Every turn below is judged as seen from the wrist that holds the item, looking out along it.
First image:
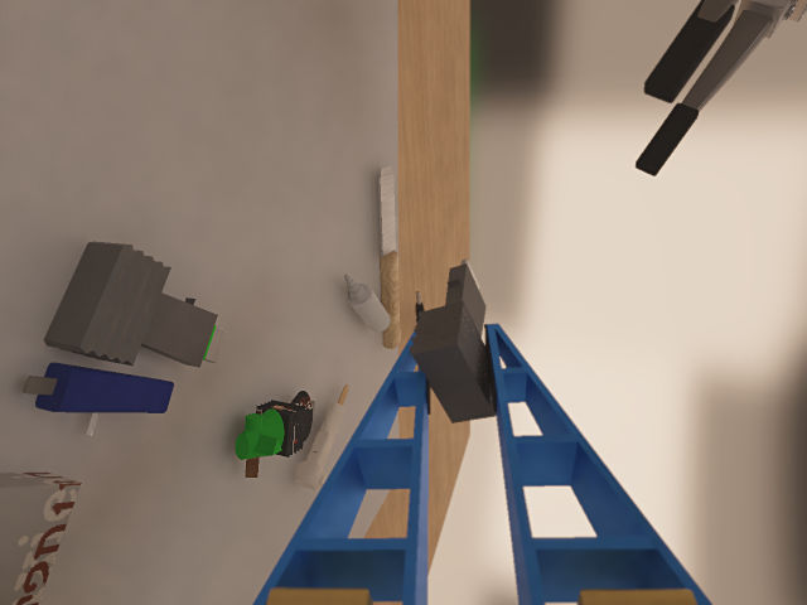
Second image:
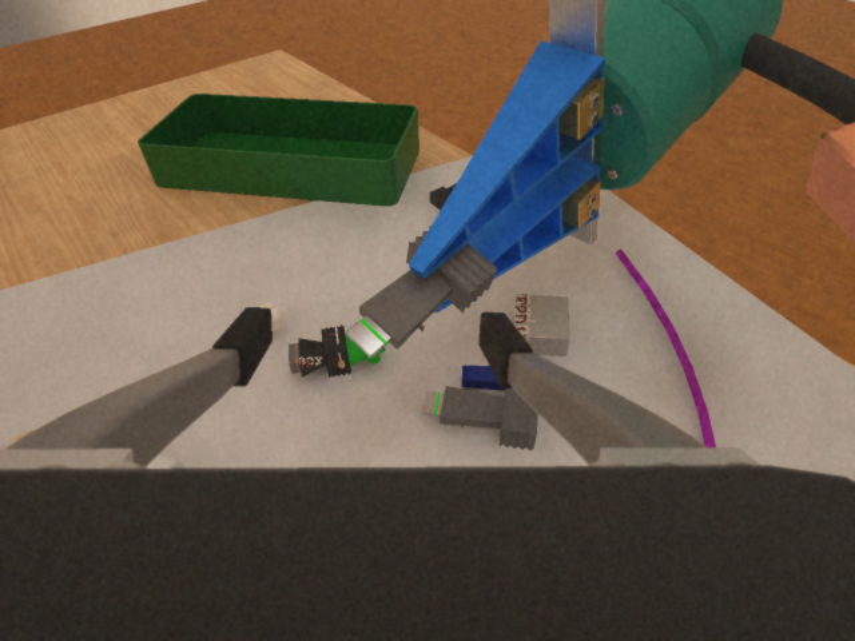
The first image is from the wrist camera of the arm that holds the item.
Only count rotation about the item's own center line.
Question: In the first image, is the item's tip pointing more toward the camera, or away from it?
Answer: Away
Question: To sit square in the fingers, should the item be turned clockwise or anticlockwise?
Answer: Clockwise
